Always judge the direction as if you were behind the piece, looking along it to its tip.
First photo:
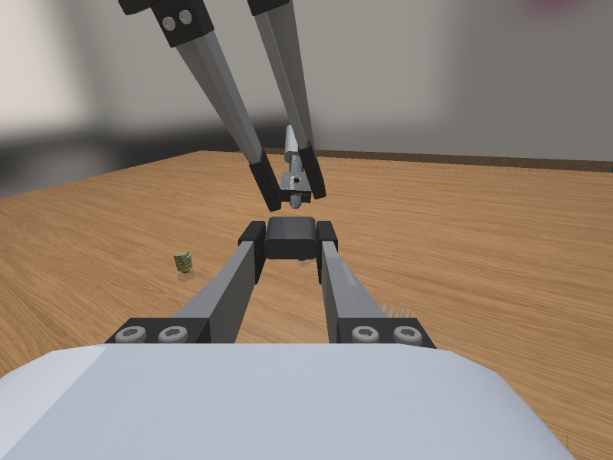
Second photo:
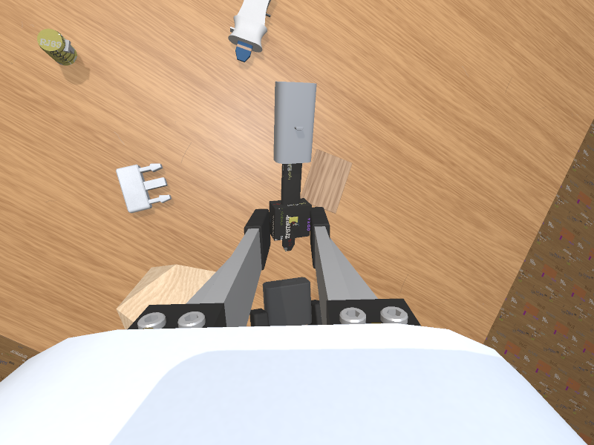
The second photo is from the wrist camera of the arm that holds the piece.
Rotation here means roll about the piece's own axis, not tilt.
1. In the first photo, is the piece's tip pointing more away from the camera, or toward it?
Toward
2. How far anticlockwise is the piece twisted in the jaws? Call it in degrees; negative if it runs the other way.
21
